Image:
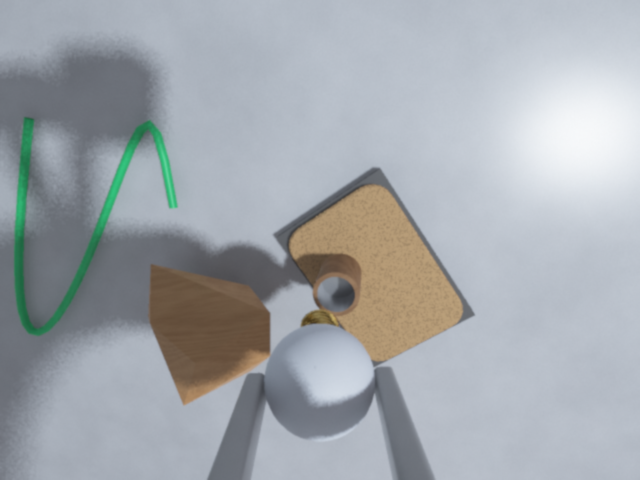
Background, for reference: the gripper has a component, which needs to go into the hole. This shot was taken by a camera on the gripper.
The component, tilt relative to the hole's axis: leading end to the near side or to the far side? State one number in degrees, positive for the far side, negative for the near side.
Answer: 2
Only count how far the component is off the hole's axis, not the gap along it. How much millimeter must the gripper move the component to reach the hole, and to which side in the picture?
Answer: 3.8 mm to the right
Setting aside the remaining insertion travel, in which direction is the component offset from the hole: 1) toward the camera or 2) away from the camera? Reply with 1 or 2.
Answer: 2
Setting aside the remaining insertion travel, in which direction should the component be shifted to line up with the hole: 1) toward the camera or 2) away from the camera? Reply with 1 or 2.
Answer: 1
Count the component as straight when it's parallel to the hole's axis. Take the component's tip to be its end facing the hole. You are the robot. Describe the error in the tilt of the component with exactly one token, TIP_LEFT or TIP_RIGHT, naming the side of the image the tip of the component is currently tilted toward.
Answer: TIP_LEFT
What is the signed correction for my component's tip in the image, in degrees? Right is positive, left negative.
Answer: 7°
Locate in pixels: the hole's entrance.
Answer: (336, 294)
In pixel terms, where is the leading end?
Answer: (319, 325)
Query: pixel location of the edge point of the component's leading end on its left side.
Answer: (302, 322)
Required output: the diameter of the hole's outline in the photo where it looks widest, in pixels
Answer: 38
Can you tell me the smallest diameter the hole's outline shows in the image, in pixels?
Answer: 35
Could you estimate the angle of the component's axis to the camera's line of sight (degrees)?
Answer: 28
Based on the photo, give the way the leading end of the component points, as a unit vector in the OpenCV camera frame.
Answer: [0.00, -0.27, 0.96]
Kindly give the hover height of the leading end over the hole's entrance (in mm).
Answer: 21.6
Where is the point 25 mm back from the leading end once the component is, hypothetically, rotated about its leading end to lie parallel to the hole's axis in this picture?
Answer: (311, 357)
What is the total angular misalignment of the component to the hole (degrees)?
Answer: 7
